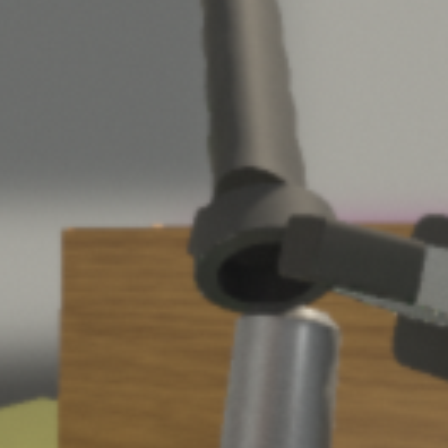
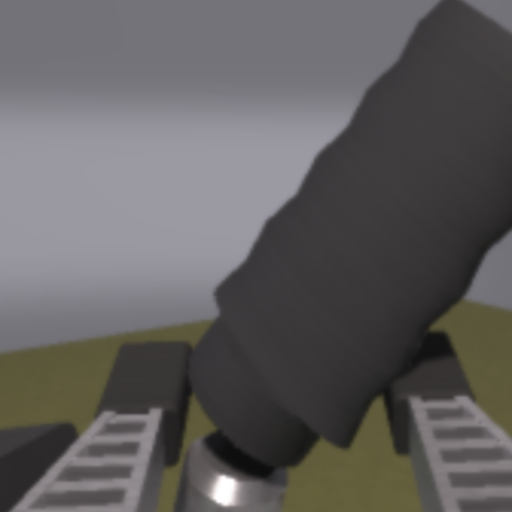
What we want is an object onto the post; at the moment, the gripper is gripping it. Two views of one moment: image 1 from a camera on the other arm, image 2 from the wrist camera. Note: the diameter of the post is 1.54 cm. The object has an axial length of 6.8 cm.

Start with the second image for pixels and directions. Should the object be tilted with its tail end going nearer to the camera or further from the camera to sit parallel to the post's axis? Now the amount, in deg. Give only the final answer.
3 degrees nearer
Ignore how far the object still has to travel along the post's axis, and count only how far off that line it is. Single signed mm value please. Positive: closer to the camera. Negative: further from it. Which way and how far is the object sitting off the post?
-4.2
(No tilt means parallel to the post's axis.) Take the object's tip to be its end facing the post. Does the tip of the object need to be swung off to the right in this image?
Yes.
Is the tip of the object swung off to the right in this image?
No.
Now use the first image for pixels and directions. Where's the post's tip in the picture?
(290, 312)
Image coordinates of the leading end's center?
(269, 274)
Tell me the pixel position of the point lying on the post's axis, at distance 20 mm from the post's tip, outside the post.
(303, 183)
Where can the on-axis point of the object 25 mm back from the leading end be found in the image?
(256, 149)
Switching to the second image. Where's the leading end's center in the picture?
(246, 404)
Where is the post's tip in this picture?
(239, 453)
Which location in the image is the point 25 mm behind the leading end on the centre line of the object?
(347, 271)
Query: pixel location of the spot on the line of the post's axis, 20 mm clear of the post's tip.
(267, 320)
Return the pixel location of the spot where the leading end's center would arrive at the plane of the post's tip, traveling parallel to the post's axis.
(239, 434)
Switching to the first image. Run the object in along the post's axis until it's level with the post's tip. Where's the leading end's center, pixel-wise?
(265, 307)
